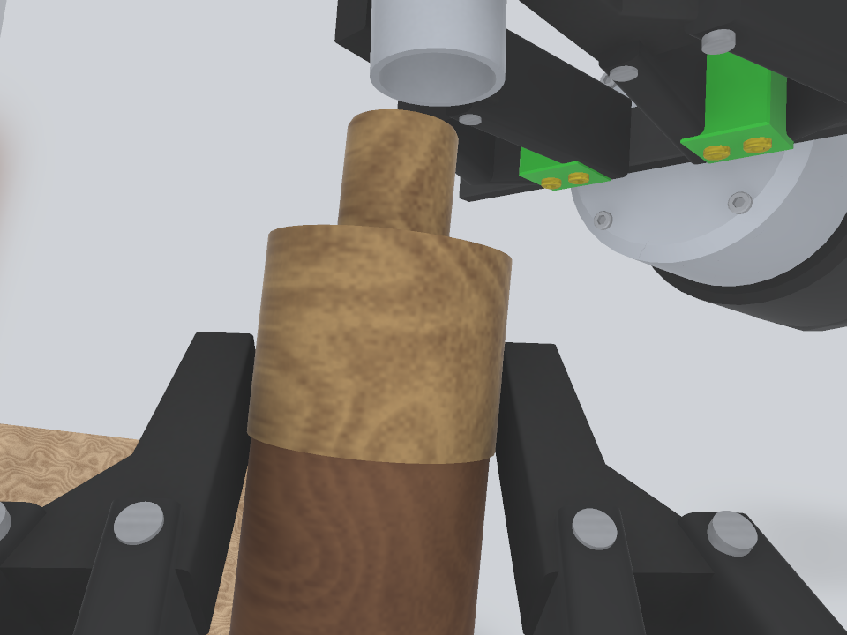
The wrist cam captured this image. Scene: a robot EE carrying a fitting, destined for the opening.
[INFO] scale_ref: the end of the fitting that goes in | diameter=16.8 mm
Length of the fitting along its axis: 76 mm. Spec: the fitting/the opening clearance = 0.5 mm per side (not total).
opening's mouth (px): [437, 80]
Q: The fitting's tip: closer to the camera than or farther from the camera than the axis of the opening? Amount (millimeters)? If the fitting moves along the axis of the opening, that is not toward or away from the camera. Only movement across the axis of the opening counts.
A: 0 mm
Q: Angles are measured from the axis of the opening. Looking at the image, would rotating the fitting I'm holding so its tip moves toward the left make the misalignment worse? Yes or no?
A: No
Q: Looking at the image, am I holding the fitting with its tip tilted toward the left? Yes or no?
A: No
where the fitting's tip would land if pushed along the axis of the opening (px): [405, 78]
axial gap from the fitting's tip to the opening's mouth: 8 mm
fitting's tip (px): [403, 130]
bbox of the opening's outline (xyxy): [378, 52, 496, 103]
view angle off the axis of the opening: 66.4 deg
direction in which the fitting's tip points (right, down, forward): [0.10, -0.99, 0.05]
